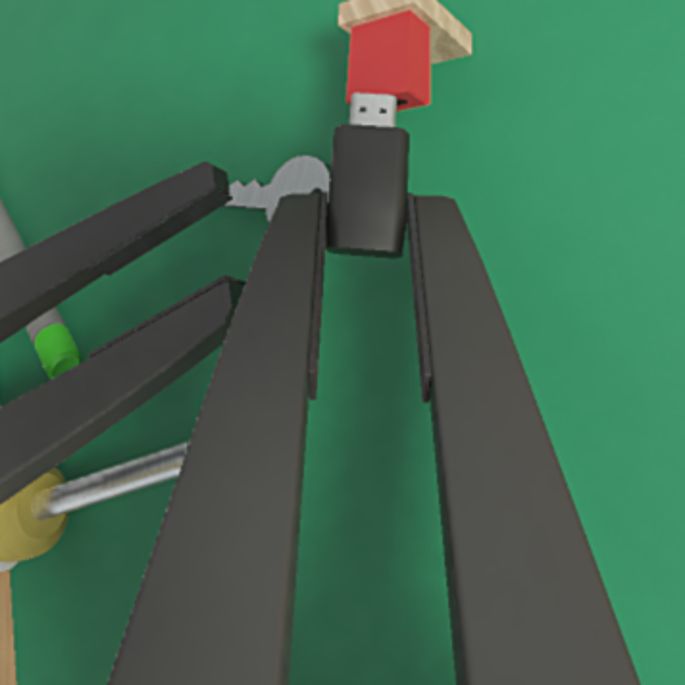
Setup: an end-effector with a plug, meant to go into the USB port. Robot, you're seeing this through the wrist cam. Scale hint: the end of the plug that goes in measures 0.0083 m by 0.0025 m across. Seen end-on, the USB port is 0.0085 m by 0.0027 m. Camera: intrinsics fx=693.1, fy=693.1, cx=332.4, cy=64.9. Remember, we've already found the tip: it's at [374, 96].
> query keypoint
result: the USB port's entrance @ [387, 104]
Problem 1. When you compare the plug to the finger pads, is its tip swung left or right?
right
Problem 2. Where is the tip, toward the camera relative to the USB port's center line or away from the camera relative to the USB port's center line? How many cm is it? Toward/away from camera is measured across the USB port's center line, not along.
toward, 0.4 cm
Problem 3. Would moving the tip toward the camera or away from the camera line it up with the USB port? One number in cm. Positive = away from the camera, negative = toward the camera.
0.4
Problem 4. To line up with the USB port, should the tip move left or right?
right
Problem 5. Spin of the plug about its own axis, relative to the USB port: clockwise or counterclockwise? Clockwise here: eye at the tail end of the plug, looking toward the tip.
clockwise
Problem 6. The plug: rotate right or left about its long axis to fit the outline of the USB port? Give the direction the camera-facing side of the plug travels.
left
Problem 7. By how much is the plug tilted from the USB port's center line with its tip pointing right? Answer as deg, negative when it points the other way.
1
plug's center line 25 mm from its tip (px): [365, 232]
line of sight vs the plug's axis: 67°
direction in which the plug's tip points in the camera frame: [0.08, -0.90, 0.43]
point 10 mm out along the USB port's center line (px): [385, 154]
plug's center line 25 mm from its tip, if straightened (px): [367, 231]
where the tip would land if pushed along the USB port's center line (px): [374, 95]
